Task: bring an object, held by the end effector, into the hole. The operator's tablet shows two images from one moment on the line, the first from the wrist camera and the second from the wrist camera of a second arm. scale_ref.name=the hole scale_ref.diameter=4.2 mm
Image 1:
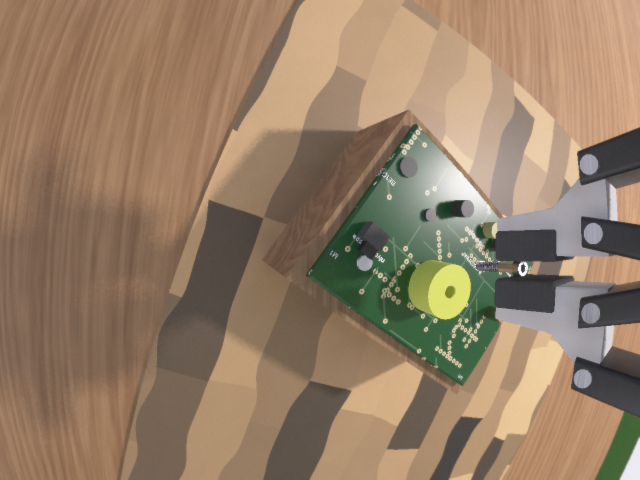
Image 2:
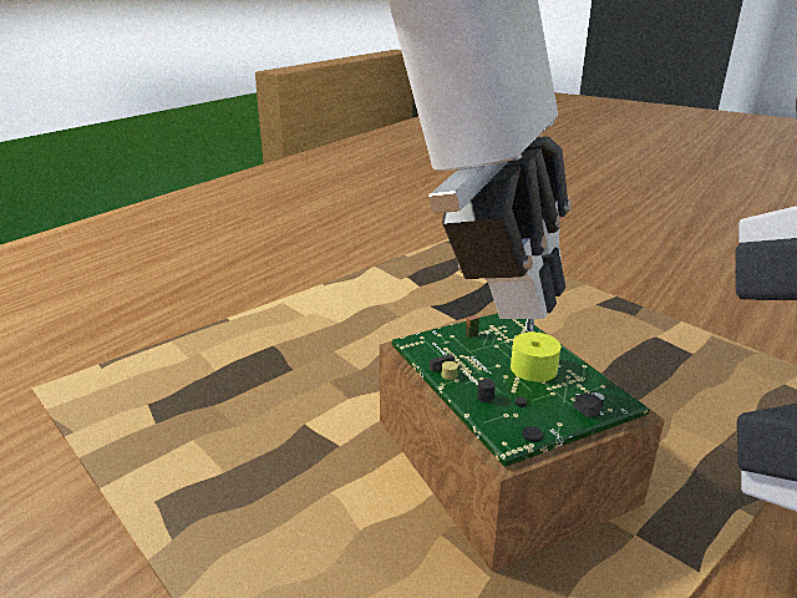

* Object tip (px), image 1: [479, 265]
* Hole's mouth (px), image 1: [450, 292]
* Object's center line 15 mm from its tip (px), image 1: [516, 268]
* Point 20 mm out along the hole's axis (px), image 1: [492, 305]
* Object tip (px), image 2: [529, 329]
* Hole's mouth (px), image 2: [536, 344]
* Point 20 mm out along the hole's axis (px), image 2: [542, 299]
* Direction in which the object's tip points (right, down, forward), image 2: [0.05, 0.85, 0.53]
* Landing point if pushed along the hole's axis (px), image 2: [526, 356]
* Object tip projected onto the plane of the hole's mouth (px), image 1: [454, 260]
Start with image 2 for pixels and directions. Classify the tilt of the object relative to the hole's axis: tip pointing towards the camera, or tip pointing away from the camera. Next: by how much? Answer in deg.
Away, 5°
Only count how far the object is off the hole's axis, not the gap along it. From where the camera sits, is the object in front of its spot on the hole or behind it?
in front
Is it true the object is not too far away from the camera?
Yes
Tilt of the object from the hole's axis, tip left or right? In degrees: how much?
Right, 2°
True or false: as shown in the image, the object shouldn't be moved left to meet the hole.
True
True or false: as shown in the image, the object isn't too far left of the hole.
False
